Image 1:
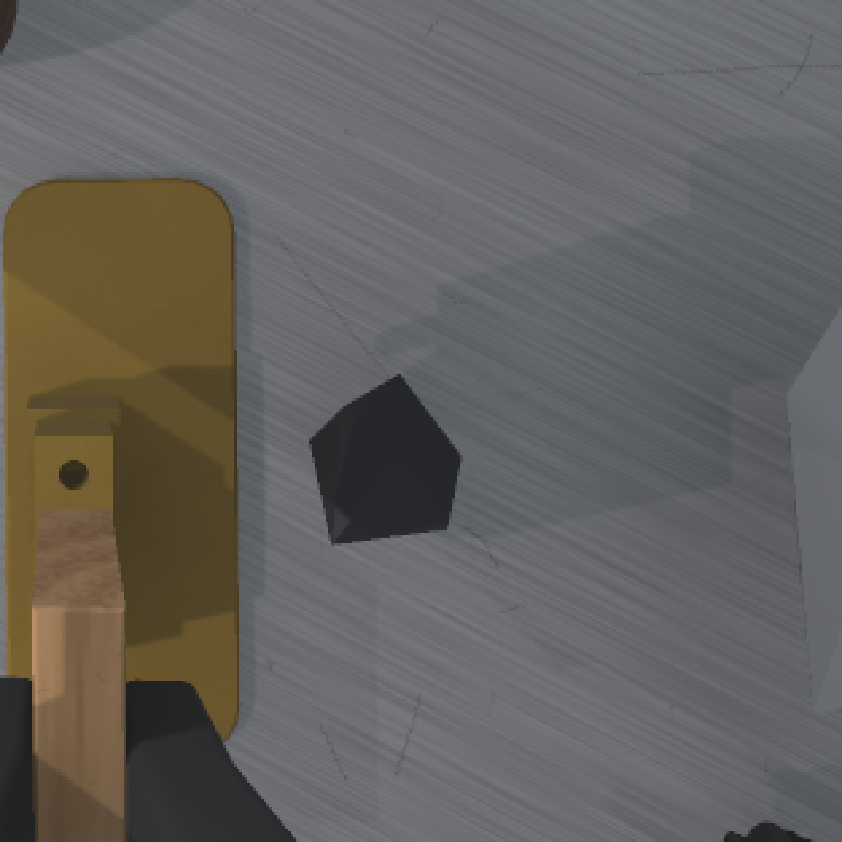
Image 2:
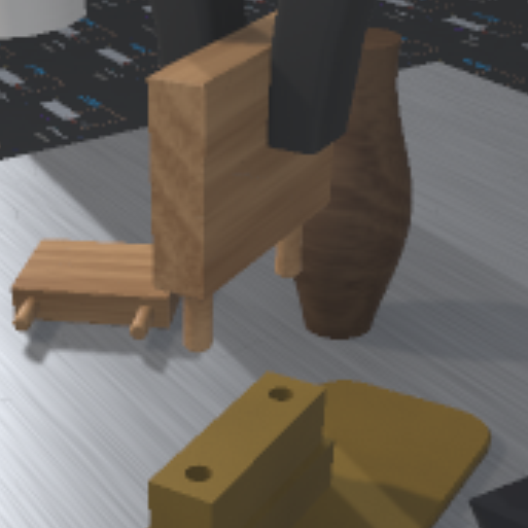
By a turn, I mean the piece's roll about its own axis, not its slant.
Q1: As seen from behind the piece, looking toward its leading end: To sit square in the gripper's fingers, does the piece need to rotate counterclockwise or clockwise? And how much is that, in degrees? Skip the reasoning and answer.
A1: 0 deg
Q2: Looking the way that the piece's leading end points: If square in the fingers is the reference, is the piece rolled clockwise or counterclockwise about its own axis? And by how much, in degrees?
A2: 0 deg
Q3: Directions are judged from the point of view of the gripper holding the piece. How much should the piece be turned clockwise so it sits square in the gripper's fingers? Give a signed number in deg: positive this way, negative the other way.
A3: 0
